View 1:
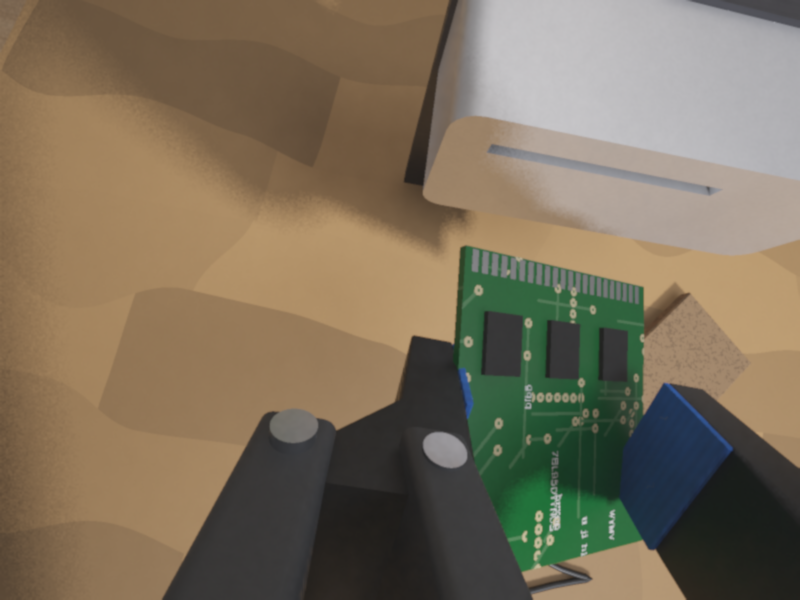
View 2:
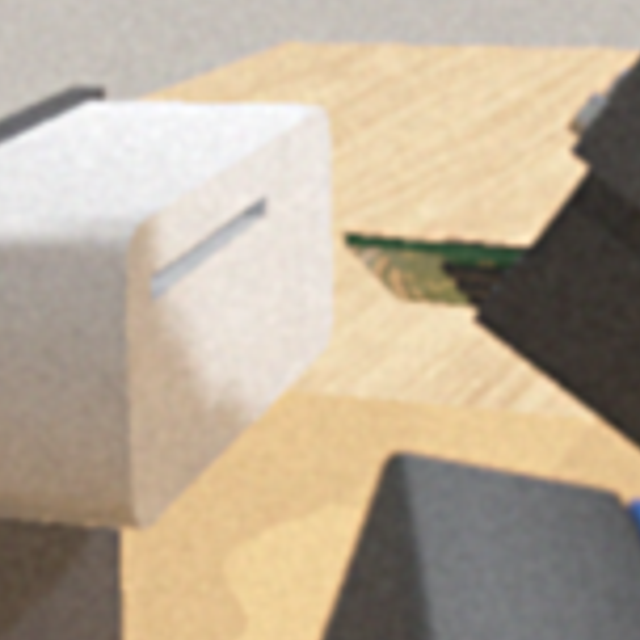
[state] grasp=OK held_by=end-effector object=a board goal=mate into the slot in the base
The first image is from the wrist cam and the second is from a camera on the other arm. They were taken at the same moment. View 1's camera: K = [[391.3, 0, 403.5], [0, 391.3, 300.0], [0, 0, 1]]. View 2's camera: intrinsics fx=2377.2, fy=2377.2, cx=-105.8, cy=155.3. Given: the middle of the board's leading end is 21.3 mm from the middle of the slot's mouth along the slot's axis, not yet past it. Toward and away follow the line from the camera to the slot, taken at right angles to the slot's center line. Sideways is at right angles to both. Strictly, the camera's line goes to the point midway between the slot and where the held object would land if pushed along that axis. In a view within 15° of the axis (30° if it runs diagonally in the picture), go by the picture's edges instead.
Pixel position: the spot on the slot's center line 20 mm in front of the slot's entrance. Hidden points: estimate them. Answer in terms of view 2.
(376, 250)
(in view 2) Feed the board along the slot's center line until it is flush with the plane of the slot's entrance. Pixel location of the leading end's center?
(195, 260)
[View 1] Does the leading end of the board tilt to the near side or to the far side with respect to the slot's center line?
Near side
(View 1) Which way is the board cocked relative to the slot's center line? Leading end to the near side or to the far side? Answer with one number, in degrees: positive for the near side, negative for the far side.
5
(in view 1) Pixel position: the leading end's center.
(564, 269)
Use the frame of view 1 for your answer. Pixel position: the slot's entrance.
(606, 171)
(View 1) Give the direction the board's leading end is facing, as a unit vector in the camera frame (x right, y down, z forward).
[0.08, -0.99, 0.12]
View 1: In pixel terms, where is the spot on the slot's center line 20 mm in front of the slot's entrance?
(603, 268)
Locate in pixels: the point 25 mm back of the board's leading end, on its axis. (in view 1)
(560, 406)
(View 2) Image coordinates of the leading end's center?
(372, 268)
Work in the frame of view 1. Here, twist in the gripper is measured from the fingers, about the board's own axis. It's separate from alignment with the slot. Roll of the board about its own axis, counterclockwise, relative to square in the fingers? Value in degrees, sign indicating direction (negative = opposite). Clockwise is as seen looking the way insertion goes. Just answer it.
-22
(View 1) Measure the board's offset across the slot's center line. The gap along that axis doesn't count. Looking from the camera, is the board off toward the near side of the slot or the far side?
Near side
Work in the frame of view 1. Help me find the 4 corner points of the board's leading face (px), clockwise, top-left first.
(462, 246), (468, 245), (643, 286), (635, 286)
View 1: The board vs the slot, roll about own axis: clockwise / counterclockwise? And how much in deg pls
21° clockwise
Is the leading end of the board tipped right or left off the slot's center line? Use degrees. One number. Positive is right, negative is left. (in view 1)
-1
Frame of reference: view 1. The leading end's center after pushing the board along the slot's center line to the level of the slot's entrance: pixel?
(569, 165)
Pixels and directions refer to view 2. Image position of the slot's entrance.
(213, 243)
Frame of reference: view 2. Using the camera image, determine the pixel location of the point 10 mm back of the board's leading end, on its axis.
(460, 277)
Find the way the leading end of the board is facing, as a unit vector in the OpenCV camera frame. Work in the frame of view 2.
[-0.93, -0.09, 0.34]
